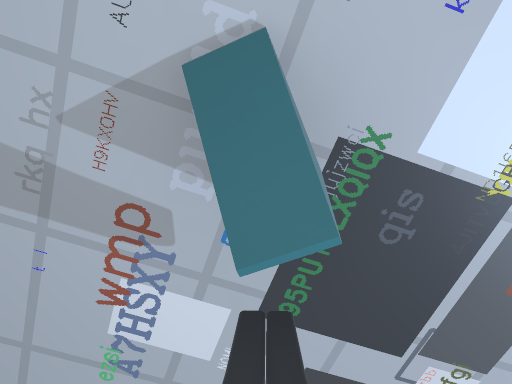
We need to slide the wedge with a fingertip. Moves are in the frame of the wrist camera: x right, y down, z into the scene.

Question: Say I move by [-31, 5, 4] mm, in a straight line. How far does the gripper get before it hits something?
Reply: All the way

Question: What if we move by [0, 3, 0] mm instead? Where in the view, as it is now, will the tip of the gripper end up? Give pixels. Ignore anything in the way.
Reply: [265, 341]

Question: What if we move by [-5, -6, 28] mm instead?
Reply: [248, 285]

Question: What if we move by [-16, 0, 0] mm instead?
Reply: [208, 329]
